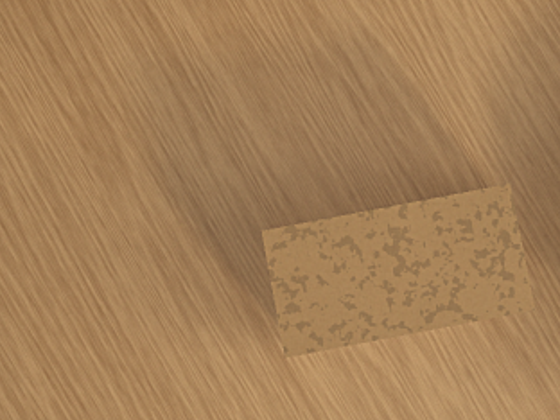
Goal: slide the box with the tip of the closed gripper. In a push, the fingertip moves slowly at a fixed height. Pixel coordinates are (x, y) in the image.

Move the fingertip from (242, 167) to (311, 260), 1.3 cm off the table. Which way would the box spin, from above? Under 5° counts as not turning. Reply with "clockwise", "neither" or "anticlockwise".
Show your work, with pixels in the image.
In the image, it goes mostly down.
The center of mass is at (395, 267).
The push's line passes left of the center of mass.
Pushing down, left of the center of mass, turns it counterclockwise.
Answer: anticlockwise
